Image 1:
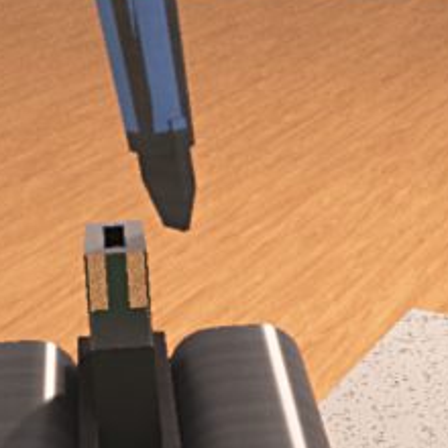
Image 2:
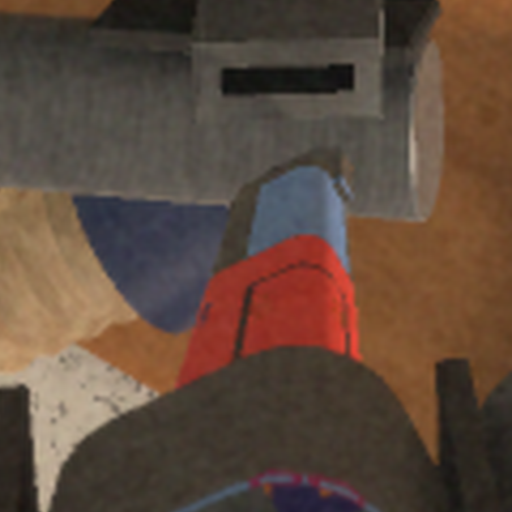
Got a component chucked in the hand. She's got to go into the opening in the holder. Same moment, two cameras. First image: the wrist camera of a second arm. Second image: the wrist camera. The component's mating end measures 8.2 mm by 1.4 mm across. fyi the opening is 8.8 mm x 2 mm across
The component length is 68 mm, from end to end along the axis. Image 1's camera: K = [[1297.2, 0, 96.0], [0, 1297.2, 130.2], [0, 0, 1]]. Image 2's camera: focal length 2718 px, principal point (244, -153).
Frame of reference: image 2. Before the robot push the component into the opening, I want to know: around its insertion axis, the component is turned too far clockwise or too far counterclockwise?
Too far counterclockwise
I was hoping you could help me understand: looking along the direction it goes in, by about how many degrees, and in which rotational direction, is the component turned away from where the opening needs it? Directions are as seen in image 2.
25° counterclockwise
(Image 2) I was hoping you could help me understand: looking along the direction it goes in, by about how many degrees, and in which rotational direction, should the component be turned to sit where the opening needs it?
25° clockwise
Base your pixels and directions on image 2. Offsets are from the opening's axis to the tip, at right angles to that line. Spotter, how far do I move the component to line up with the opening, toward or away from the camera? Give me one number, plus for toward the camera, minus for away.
+6 mm
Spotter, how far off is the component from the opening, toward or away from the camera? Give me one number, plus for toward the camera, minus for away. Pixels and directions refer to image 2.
-6 mm
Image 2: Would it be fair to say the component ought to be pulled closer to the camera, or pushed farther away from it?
pulled
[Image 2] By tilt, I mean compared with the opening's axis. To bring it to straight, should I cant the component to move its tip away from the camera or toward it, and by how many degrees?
Tip toward the camera, 6°
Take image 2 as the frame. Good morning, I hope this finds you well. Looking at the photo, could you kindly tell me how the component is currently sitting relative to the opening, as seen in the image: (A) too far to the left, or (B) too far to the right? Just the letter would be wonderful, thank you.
B
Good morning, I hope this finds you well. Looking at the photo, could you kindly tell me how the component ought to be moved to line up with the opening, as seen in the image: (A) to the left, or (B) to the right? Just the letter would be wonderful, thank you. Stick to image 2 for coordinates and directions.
A
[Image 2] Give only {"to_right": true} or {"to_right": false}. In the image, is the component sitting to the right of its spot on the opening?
{"to_right": true}
